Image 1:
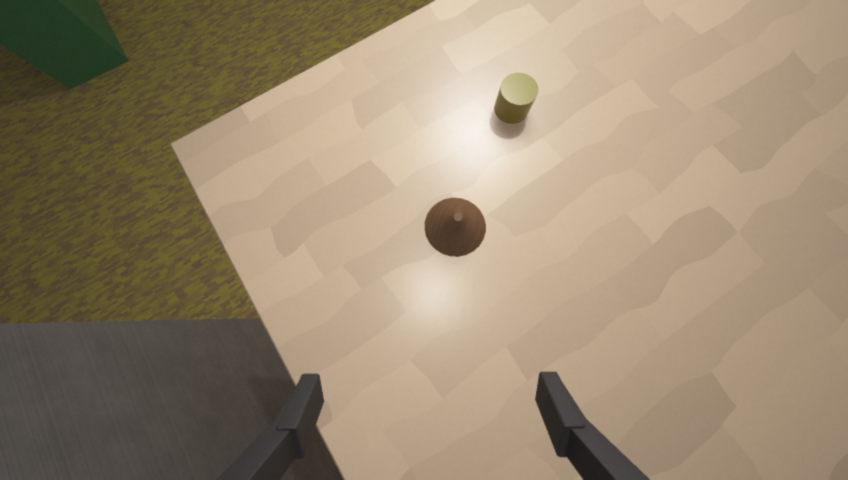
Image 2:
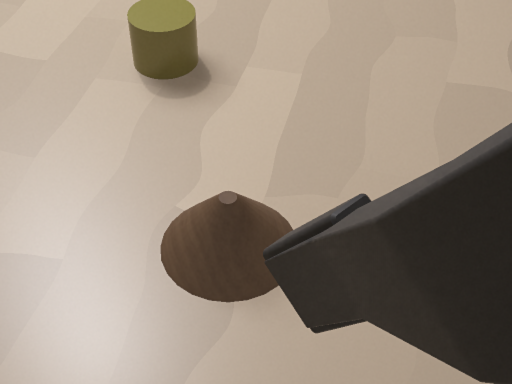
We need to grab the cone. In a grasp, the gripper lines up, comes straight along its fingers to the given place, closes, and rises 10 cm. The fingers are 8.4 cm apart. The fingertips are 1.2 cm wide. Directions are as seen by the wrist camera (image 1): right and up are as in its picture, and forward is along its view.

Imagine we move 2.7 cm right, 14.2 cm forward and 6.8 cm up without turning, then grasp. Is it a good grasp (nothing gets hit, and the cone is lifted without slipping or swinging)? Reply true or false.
false
